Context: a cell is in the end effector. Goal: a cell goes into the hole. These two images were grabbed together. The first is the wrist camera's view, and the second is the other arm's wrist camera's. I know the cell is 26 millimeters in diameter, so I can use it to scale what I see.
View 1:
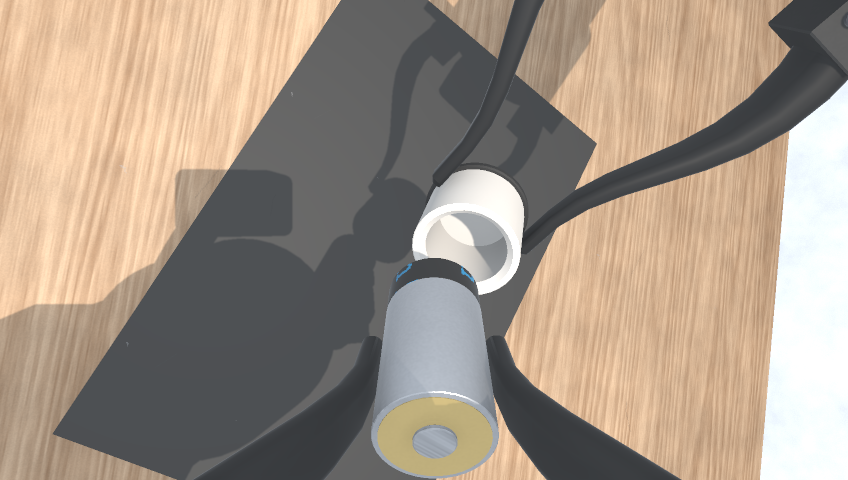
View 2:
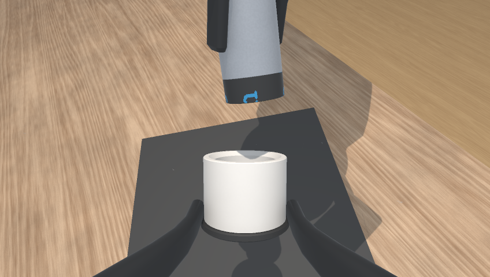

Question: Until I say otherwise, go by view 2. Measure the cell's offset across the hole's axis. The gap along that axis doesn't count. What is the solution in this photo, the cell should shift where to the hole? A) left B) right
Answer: A

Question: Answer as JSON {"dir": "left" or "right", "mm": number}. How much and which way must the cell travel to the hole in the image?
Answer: {"dir": "left", "mm": 4}

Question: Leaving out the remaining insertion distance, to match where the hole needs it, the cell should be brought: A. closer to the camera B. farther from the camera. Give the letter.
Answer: A

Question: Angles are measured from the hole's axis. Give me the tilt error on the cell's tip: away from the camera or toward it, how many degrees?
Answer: Away from the camera, 10°

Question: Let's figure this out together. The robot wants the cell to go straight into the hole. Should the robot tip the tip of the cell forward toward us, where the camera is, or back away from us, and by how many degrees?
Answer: Forward toward us, 10 degrees.
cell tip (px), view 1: (433, 295)
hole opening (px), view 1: (464, 252)
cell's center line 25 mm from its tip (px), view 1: (434, 354)
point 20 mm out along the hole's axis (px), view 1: (454, 288)
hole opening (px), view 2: (244, 155)
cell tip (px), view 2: (255, 98)
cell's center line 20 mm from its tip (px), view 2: (249, 52)
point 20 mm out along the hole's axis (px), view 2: (244, 109)
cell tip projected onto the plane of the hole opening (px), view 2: (254, 154)
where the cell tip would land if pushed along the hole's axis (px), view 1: (448, 249)
